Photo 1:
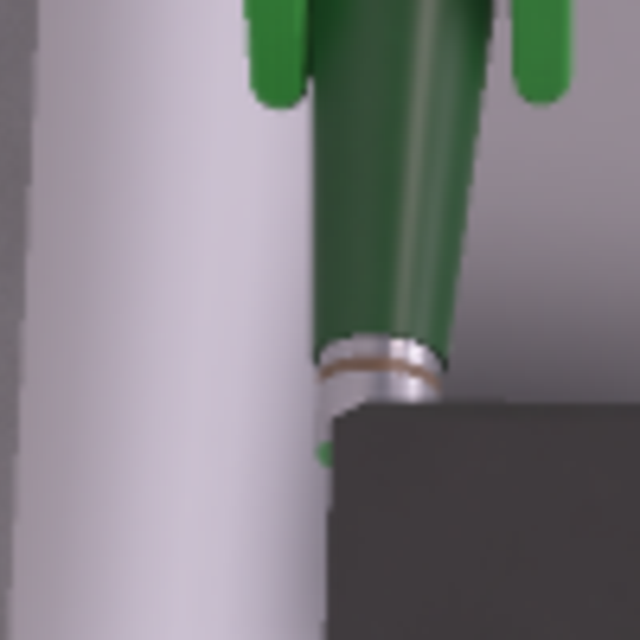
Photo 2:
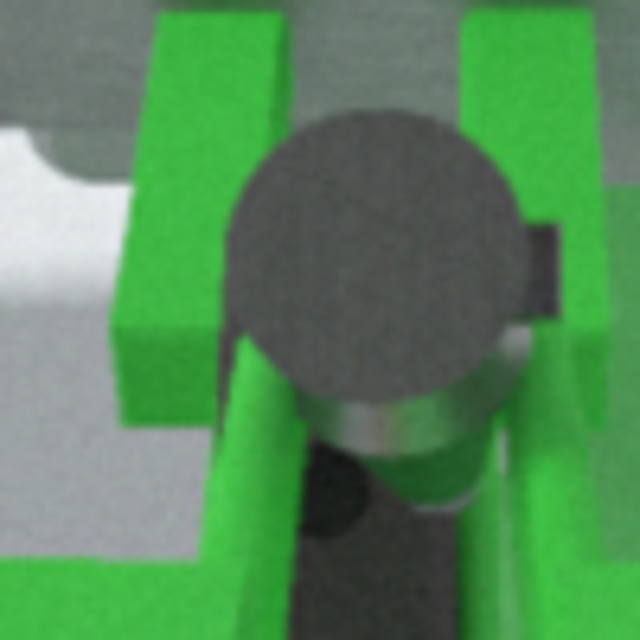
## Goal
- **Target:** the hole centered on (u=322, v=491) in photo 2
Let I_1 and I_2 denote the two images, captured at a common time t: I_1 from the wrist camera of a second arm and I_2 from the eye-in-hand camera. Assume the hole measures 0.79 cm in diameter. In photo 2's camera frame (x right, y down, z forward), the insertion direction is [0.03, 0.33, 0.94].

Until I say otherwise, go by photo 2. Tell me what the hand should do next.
Swing the grasped part's rear end 2° right, pivoting on its tip. Shift the grasped part 9 mm left and 1 mm down in the image. Then guide it straight in.
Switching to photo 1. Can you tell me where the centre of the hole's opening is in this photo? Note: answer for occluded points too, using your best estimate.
[523, 509]
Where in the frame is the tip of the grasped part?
[373, 458]
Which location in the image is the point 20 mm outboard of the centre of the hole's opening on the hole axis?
[524, 216]
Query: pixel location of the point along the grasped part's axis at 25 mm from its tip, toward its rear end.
[396, 97]
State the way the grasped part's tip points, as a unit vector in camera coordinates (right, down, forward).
[-0.04, 0.95, -0.31]
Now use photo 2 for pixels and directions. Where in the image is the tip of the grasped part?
[437, 467]
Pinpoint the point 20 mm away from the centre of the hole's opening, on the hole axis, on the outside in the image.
[306, 444]
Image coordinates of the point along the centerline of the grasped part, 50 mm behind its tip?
[394, 319]
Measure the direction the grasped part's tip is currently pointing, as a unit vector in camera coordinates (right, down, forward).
[0.07, 0.33, 0.94]
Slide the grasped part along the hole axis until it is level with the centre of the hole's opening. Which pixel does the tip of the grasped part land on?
[437, 473]
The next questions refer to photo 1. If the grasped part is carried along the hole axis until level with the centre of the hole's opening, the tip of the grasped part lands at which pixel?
[372, 499]
